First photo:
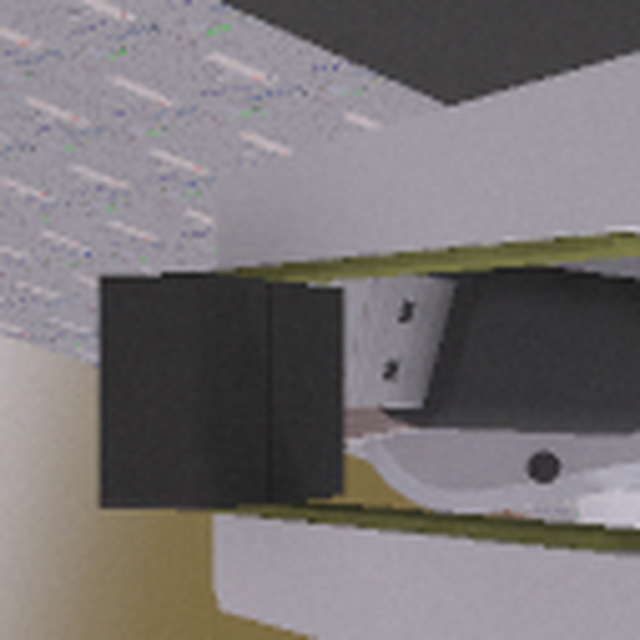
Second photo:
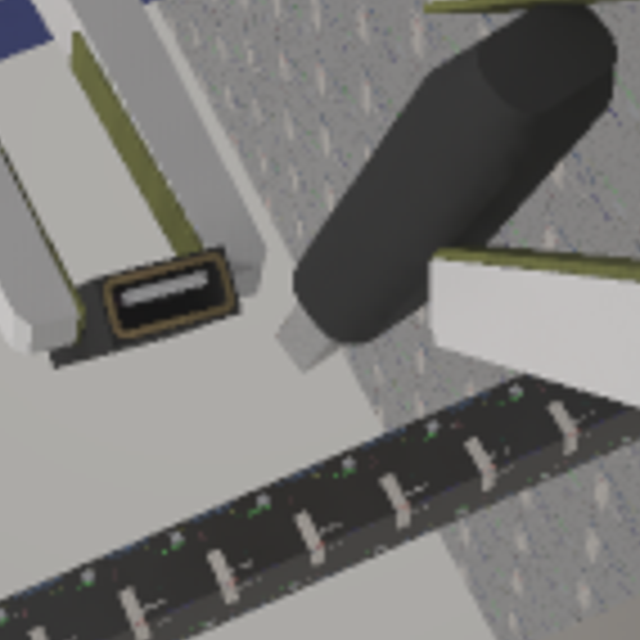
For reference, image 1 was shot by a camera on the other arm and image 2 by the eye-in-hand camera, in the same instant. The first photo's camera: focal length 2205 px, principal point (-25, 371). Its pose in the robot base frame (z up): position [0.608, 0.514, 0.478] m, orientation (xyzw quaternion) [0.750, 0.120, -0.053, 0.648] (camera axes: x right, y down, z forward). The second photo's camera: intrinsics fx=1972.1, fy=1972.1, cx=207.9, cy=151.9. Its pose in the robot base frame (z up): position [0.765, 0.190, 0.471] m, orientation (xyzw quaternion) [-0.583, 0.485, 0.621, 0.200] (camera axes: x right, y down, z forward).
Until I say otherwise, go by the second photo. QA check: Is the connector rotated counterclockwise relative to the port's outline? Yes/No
Yes

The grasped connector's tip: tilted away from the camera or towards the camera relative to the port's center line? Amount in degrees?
1 degree away

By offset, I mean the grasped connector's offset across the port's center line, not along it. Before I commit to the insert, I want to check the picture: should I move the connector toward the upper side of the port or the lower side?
Move it toward the upper side in the picture.

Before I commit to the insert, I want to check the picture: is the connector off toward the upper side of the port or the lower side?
It's off toward the lower side in the picture.

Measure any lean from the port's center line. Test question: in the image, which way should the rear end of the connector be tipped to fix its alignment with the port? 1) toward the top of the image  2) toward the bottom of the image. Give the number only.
2

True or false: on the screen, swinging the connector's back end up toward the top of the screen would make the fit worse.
True

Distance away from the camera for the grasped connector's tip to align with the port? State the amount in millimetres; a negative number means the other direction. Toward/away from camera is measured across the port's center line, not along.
-4.6

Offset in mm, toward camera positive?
-4.6 mm

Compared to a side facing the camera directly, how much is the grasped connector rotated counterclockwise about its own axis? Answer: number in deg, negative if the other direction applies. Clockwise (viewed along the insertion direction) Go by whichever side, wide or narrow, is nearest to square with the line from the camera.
-16

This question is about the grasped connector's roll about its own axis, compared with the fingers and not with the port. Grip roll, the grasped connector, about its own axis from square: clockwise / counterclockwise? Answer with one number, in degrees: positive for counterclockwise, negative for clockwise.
31
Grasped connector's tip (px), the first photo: (338, 330)
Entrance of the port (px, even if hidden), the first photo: (296, 391)
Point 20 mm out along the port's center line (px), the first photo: (394, 391)
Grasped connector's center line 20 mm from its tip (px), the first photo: (471, 342)
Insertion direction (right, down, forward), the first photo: [-0.52, -0.01, -0.86]
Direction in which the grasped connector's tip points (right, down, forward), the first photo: [-0.72, -0.04, -0.69]
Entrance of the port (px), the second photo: (169, 295)
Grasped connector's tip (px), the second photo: (335, 322)
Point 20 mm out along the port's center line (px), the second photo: (235, 267)
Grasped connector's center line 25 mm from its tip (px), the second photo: (421, 214)
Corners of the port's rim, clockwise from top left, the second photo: (108, 286), (216, 259), (228, 303), (121, 332)
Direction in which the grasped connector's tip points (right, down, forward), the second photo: [-0.22, 0.43, 0.87]
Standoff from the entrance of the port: 27.4 mm
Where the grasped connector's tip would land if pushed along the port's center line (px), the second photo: (233, 353)
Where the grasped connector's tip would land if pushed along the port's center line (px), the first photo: (200, 321)
